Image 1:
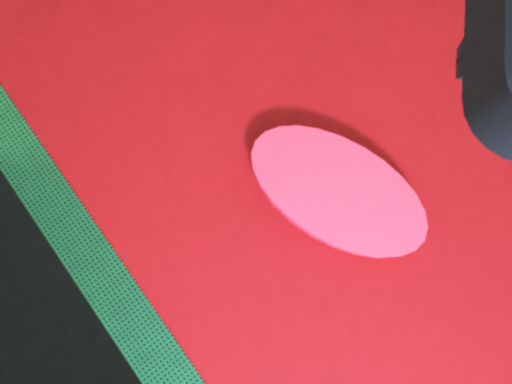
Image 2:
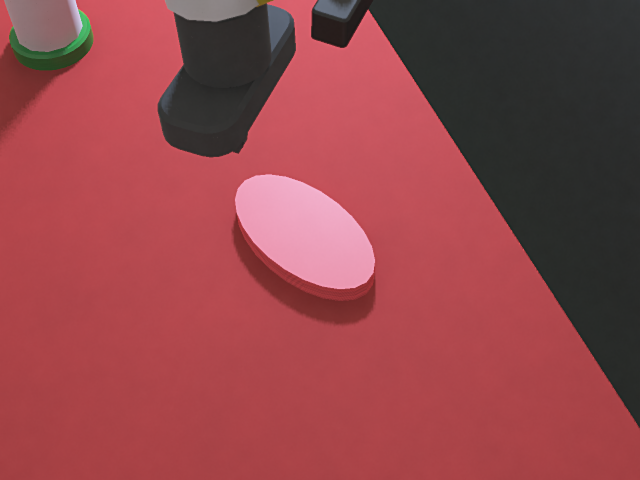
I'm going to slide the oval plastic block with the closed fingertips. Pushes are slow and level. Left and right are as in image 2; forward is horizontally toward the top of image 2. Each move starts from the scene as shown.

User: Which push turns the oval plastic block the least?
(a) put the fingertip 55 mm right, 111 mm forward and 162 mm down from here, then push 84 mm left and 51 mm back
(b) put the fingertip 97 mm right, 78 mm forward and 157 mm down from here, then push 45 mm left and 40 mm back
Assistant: (b)
